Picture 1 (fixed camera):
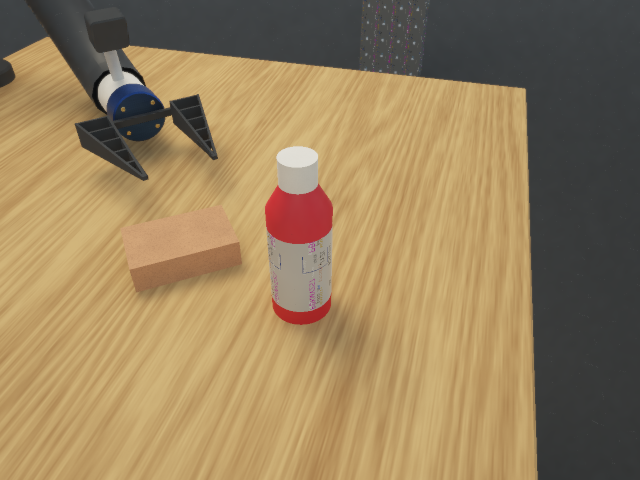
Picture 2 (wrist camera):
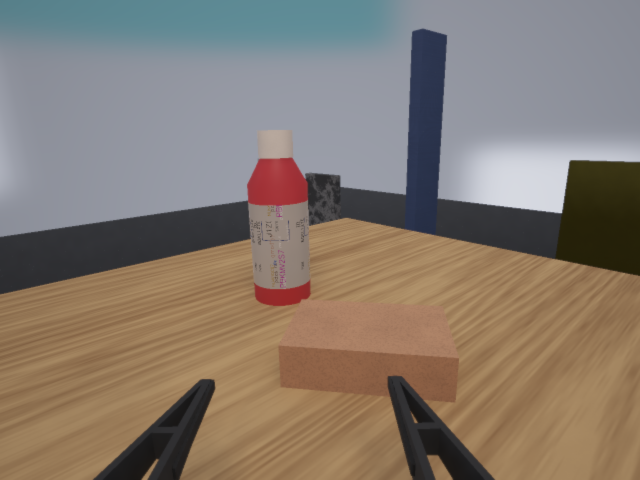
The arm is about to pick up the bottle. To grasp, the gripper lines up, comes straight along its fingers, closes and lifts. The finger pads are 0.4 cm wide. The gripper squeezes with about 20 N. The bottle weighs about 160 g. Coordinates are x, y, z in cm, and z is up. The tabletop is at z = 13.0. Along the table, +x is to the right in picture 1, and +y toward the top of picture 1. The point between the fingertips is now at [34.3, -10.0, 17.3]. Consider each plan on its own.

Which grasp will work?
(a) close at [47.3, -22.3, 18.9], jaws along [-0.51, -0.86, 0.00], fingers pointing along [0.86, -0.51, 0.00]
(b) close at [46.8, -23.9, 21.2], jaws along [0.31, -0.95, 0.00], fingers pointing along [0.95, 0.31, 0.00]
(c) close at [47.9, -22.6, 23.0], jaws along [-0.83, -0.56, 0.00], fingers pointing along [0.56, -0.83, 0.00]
(b)

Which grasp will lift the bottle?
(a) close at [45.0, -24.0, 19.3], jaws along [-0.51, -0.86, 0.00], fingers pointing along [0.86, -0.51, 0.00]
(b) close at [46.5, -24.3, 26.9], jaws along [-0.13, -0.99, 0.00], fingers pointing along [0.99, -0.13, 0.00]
(b)

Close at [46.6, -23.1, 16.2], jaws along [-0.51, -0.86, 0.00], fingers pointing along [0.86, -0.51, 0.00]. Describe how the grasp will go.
A finger hits the sponge on the way in.

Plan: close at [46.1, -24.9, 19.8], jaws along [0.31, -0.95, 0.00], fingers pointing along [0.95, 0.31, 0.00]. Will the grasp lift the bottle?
Yes.

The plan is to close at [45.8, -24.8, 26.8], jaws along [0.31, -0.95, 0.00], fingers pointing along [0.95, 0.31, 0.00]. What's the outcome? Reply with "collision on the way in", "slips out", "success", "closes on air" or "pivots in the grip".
slips out

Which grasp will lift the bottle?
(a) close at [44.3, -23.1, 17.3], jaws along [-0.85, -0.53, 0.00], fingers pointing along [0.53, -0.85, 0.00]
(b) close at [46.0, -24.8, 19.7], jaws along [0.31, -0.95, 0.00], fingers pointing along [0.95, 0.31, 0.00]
(b)

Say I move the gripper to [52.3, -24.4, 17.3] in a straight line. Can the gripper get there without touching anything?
No.

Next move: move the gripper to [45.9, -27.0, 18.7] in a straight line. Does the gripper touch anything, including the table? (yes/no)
yes
